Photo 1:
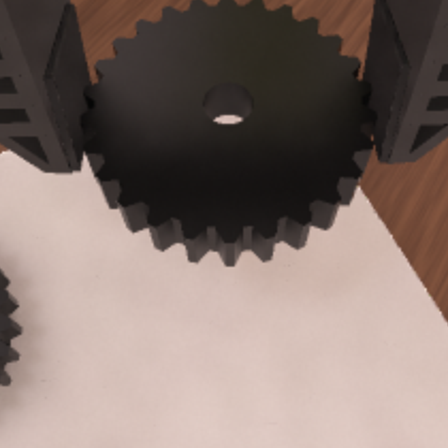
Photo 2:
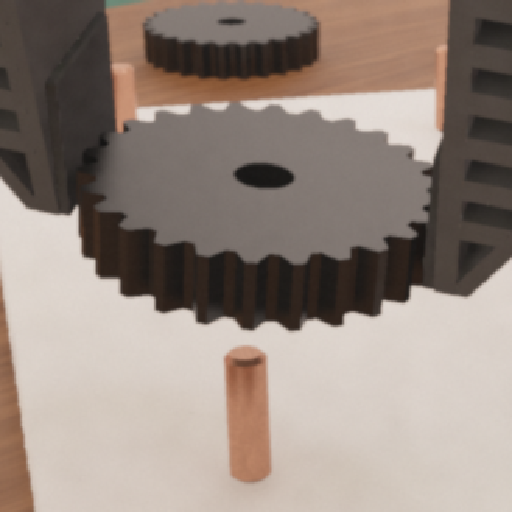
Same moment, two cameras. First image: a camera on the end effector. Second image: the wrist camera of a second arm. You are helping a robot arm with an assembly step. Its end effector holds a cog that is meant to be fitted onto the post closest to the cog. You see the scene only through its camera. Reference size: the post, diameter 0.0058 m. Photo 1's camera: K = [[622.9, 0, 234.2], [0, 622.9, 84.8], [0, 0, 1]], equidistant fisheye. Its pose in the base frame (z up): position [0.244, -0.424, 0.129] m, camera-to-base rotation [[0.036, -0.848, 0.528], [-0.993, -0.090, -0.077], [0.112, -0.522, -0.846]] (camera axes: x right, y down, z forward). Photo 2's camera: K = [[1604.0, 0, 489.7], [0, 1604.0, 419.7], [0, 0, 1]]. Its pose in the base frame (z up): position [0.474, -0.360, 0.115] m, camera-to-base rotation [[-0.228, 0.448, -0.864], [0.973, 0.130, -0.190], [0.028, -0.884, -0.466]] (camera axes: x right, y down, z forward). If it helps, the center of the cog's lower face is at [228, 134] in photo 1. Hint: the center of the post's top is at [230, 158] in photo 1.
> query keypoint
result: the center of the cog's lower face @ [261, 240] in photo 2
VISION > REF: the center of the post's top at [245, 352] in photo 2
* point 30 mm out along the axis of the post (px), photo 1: [252, 72]
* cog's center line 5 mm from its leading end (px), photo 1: [228, 117]
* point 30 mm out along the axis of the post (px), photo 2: [234, 133]
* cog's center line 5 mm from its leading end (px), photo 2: [262, 205]
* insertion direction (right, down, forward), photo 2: [-0.03, 0.88, 0.47]
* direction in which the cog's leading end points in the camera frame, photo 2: [-0.12, 0.83, 0.55]
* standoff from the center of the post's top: 15 mm
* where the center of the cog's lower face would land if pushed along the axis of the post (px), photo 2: [265, 345]
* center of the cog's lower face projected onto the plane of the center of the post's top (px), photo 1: [220, 171]
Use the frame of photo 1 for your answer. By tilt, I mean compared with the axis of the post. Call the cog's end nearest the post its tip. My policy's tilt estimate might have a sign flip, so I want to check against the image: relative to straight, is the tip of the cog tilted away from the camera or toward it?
The tip is tilted toward the camera.
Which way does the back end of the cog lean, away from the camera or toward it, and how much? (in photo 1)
Away from the camera, 3 degrees.
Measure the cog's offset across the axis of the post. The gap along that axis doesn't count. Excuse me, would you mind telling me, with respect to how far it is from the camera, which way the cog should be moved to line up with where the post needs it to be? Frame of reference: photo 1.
Farther from the camera
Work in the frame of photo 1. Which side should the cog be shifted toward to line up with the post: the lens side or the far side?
the far side
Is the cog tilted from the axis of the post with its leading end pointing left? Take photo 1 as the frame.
no
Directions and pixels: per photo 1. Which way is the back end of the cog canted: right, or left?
It's canted left.
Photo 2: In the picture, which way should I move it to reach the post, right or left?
left
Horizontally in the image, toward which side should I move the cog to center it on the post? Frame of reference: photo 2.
The left.
